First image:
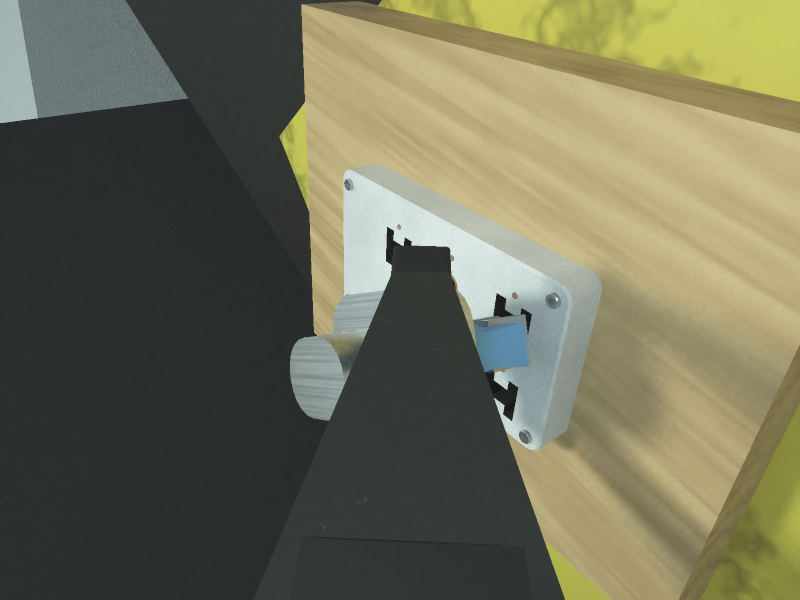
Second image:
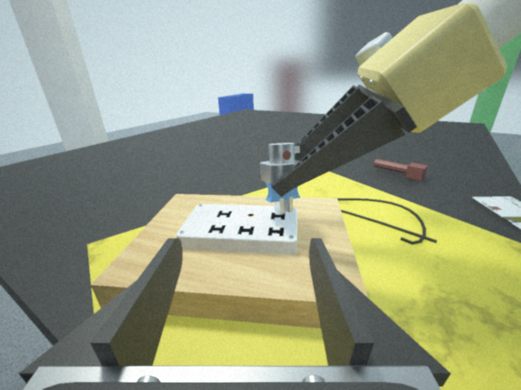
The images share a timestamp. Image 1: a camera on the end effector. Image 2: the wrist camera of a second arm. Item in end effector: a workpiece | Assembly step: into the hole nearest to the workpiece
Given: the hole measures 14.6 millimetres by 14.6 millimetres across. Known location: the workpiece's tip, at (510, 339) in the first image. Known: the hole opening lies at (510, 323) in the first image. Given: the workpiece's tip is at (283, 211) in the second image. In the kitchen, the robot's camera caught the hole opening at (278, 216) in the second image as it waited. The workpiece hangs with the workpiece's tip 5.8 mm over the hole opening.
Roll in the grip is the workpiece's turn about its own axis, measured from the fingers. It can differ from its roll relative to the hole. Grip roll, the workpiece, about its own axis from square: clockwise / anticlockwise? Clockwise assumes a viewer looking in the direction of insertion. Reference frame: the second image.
anticlockwise
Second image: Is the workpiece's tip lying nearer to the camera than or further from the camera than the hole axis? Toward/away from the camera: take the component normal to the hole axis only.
nearer
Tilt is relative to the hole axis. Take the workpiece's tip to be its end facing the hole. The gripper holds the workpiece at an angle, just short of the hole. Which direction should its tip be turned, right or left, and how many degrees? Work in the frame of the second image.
Left, 2 degrees
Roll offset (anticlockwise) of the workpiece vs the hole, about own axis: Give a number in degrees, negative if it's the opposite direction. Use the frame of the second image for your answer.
31
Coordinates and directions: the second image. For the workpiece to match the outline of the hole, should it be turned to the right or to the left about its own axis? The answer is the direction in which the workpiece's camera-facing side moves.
left
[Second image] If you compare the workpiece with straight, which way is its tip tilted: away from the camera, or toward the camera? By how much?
Toward the camera, 12 degrees
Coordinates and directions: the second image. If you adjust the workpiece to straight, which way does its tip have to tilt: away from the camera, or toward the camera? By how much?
Away from the camera, 12 degrees
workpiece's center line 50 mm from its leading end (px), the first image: (375, 366)
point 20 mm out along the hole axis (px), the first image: (463, 345)
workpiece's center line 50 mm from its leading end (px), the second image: (282, 161)
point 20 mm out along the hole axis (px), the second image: (277, 198)
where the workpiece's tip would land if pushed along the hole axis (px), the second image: (283, 216)
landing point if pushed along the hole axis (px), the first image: (523, 332)
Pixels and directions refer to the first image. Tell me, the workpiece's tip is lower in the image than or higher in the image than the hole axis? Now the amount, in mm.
lower, 4 mm
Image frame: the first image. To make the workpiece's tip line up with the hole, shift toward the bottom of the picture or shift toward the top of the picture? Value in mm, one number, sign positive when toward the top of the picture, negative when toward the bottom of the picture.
4
